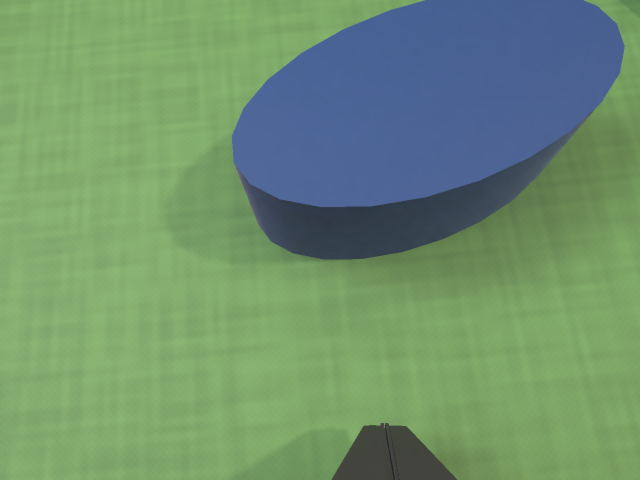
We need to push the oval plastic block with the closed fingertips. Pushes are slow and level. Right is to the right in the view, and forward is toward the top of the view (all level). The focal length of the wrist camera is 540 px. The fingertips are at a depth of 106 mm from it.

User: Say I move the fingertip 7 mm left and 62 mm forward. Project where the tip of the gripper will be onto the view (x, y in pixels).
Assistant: [342, 153]

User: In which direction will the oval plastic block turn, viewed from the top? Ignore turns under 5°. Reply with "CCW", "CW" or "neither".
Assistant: CW
